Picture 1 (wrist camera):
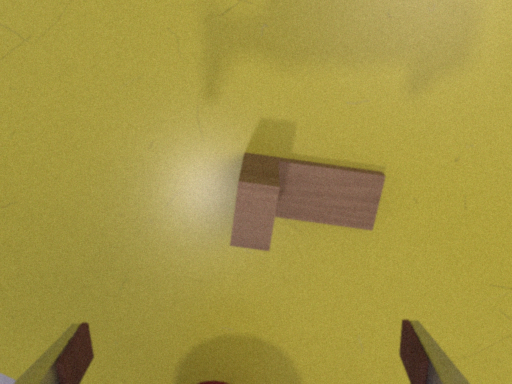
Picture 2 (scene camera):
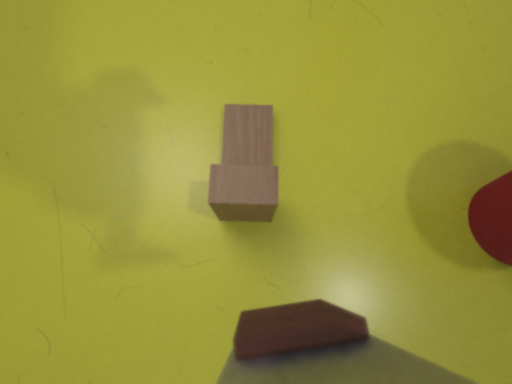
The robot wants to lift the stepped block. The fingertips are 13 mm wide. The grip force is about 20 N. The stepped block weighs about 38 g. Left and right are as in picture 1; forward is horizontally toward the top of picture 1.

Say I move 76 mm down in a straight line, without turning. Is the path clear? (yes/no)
yes
